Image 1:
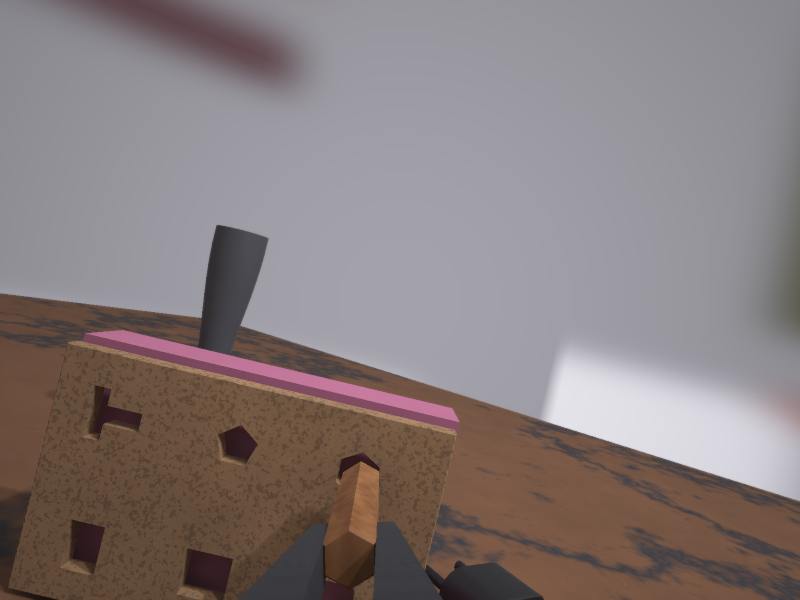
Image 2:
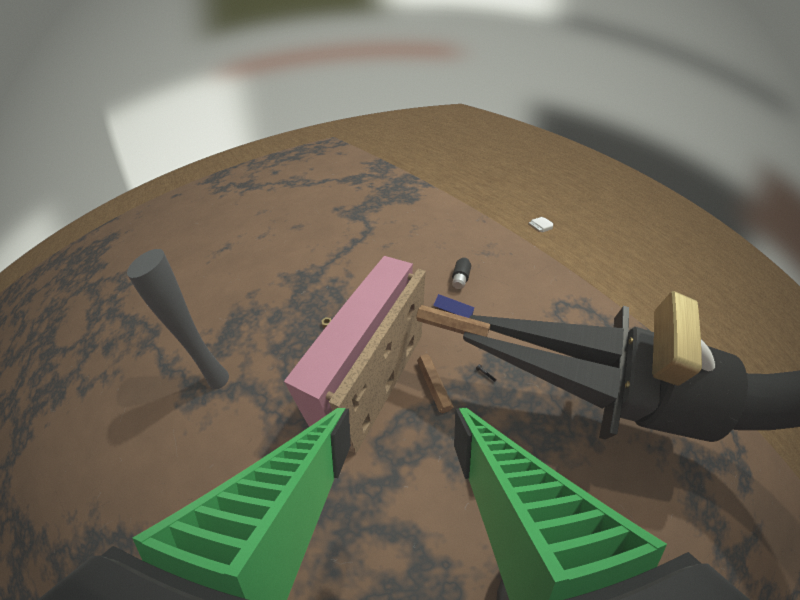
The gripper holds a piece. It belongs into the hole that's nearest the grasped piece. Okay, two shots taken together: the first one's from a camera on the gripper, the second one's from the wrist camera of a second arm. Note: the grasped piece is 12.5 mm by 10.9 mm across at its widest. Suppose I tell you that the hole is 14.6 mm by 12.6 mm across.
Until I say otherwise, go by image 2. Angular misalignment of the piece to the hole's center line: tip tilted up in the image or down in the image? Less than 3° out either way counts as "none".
none
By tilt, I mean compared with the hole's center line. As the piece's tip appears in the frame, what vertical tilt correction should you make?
Tip tilted up
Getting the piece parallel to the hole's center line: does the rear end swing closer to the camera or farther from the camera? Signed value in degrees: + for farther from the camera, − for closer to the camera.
1
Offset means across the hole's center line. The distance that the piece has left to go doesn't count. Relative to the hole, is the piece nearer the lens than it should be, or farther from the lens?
Farther
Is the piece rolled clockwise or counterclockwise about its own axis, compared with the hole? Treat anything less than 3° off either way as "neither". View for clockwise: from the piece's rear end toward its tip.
Counterclockwise
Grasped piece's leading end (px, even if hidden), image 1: [361, 481]
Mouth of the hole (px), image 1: [358, 474]
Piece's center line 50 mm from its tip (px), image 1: [350, 551]
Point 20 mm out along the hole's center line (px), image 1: [352, 497]
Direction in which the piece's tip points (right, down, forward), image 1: [-0.03, 0.05, 1.00]
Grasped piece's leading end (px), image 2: [418, 312]
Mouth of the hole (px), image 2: [411, 311]
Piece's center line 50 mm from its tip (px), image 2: [483, 331]
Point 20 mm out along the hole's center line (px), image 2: [435, 320]
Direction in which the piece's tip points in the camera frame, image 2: [-0.92, -0.26, 0.30]
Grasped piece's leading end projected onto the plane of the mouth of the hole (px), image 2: [411, 310]
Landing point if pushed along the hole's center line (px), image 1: [362, 475]
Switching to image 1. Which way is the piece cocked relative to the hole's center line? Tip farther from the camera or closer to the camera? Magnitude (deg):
Farther, 2°
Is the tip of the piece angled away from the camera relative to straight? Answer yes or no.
yes
